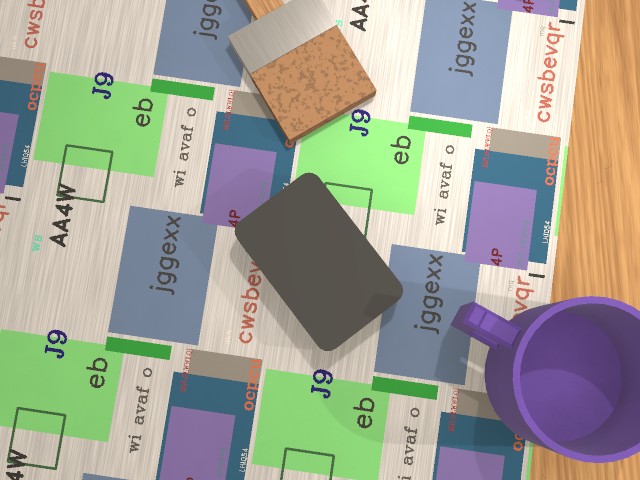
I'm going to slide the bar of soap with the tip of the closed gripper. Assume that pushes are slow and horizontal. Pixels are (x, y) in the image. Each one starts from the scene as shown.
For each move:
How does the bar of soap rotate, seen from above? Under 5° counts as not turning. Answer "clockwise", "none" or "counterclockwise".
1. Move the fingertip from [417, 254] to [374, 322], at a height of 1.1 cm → clockwise
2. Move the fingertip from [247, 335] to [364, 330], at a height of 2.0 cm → counterclockwise
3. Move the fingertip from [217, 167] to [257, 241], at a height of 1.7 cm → counterclockwise
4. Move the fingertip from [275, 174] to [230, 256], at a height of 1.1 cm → counterclockwise
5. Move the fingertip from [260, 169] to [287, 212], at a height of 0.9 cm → none
